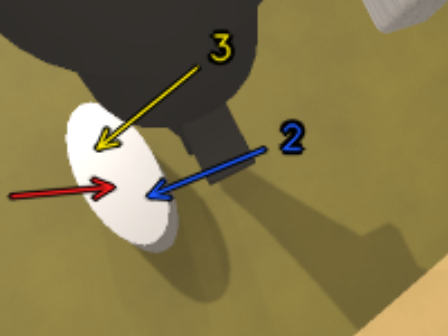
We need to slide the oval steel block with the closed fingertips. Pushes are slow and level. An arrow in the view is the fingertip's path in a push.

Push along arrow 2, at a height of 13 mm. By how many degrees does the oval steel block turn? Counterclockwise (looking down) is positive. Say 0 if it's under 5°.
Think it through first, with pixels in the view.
The push goes from (264, 149) to (149, 196).
In the view, it goes mostly left.
The center of mass is at (125, 181). Projected to the push's height, it's at (128, 184).
The push's line passes below the center of mass.
Pushing left, below the center of mass, turns it clockwise.
Answer: -7
